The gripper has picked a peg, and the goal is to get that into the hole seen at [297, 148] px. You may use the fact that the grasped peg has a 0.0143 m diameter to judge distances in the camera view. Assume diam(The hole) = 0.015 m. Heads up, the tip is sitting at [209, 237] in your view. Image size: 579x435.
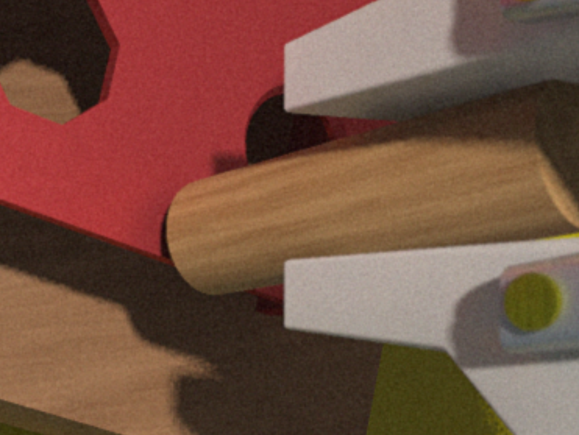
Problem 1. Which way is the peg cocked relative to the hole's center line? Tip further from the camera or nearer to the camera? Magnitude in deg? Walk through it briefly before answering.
Tip at [209, 237]
30 mm back along its center line: [438, 184]
If it were straight, that would be at [404, 200]
The difference has a component of 40.1 px further from the camera
At about 7.68 px/mm, that's 40.1 / 7.68 = 5.2 mm
Its back end leans asin(5.2 / 30) = 10° that way, so its tip points nearer to the camera
=> 10 deg nearer
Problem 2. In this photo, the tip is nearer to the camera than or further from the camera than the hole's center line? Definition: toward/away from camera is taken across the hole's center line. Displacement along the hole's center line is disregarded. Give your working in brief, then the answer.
Tip at [209, 237], hole at [297, 148]
Gap along the axis ≈ 2.5 mm
Pushed straight in, it lands at [196, 239]
Its miss has a component of 118.4 px nearer to the camera
Scale that way ≈ 6.35 px/mm
Offset = 118.4 / 6.35 = 18.6 mm
=> Nearer
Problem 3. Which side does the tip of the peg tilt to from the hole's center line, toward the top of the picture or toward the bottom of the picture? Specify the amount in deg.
1 deg down
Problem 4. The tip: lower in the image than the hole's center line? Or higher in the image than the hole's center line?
Lower
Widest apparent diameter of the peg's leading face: 115 px
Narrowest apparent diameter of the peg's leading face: 81 px
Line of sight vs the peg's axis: 48 deg
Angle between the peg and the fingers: 11 deg
